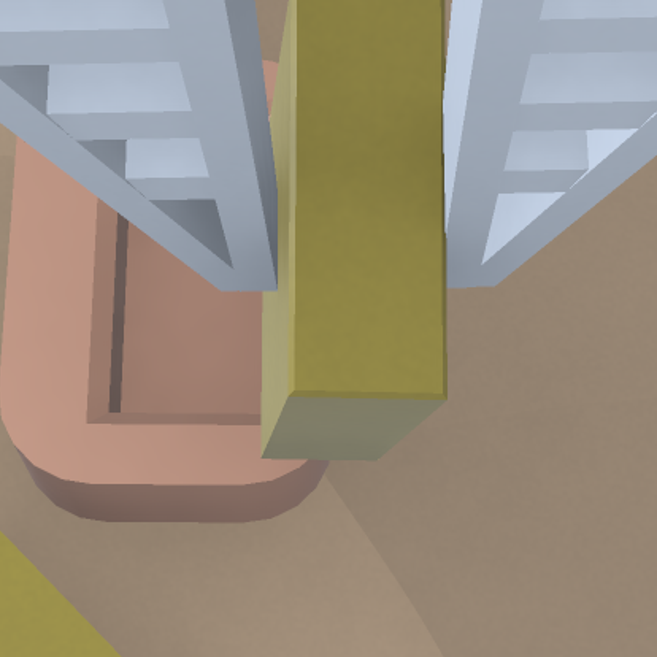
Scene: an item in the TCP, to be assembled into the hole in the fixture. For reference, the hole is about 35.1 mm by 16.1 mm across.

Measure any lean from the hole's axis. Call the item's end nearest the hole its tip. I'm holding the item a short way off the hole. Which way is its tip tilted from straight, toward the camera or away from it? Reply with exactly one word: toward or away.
away
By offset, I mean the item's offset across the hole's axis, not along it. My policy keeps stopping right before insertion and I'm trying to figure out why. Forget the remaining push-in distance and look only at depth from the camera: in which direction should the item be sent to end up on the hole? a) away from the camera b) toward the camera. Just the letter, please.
a
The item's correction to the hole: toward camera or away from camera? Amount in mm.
Away from camera, 10.8 mm.
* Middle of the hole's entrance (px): (188, 254)
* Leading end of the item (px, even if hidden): (319, 308)
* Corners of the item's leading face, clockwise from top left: (267, 162), (372, 166), (372, 457), (264, 455)
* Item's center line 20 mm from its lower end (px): (342, 253)
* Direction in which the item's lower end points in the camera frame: [-0.10, 0.11, 0.99]
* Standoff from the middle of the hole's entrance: 0.0090 m
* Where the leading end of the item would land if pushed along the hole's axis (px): (316, 344)
